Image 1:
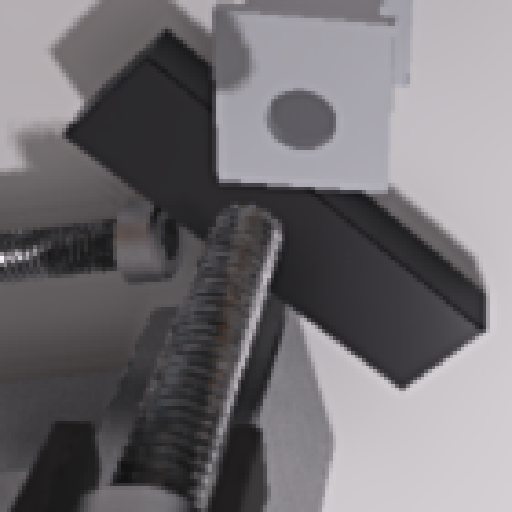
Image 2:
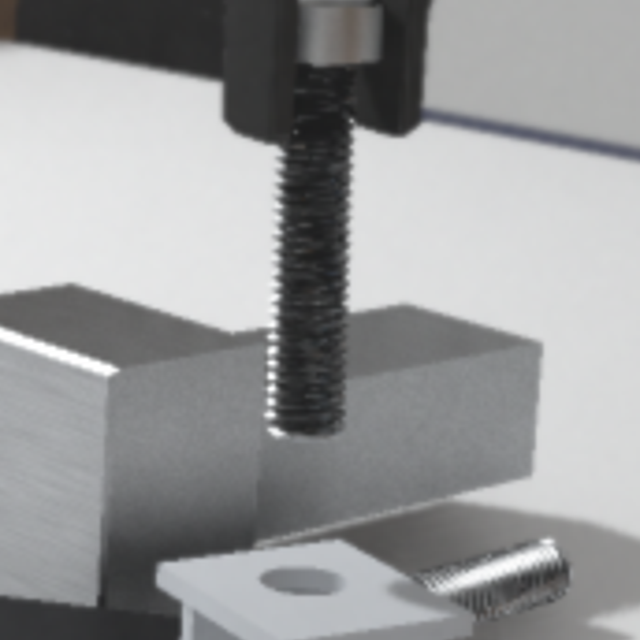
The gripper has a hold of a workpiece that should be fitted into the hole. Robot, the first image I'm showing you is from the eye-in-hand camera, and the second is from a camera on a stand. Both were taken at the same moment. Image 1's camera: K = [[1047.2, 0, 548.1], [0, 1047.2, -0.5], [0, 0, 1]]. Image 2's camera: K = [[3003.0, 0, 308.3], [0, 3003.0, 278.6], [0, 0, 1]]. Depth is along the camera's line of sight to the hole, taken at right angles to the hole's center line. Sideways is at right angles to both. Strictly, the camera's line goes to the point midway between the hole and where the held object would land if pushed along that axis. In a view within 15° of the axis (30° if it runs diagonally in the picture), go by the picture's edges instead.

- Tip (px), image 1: (248, 231)
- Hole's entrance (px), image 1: (301, 120)
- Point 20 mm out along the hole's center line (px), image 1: (277, 186)
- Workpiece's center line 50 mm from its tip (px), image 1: (155, 494)
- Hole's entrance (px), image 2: (303, 581)
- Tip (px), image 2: (305, 432)
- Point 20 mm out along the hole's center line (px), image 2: (312, 448)
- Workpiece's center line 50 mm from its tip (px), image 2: (316, 93)
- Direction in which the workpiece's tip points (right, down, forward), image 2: [-0.03, 0.98, 0.18]
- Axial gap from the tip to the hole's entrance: 19 mm
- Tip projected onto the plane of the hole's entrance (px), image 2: (297, 555)
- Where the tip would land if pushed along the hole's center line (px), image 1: (272, 166)

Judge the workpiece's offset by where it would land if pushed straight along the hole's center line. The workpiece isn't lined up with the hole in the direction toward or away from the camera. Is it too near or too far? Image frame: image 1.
Too far

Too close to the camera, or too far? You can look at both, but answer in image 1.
Too far.

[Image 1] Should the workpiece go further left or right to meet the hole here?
right

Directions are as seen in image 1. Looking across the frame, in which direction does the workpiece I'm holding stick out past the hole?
To the left.

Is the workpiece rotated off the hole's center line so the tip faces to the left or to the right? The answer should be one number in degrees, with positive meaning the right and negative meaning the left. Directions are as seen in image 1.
-1

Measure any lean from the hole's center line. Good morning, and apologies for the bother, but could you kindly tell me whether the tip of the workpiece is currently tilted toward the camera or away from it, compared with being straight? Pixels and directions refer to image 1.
Toward

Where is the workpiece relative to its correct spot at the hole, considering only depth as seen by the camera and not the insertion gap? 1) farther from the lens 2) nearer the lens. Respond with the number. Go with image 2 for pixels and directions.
1

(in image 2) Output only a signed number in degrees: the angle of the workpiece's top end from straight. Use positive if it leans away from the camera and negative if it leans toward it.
2

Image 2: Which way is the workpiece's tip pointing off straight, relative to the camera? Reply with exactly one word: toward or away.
toward
